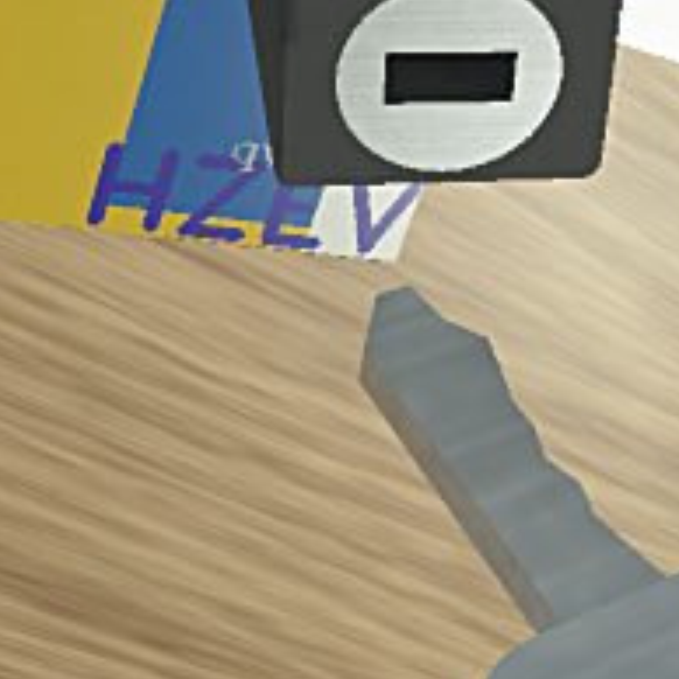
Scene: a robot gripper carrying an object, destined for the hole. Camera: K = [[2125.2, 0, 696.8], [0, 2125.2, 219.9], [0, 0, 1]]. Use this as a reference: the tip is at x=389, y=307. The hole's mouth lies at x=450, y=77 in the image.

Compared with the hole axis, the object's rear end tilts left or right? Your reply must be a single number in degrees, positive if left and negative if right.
-19
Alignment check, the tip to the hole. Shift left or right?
Right
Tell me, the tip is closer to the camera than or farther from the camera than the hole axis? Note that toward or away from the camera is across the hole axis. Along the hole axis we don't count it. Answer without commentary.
Farther
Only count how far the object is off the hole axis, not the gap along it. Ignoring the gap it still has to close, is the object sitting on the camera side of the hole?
No
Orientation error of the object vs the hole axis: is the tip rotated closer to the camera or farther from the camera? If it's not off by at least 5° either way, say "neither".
Closer
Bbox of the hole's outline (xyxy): [382, 50, 517, 104]
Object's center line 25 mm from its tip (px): x=641, y=651
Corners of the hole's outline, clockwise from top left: x=385, y=52, x=517, y=50, x=512, y=101, x=382, y=104
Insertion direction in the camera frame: [-0.24, -0.59, 0.77]
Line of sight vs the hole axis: 34°
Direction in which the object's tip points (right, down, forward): [-0.57, -0.65, 0.51]
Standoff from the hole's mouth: 9.7 mm
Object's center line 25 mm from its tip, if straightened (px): x=462, y=648
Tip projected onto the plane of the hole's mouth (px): x=367, y=203
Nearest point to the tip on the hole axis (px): x=478, y=176
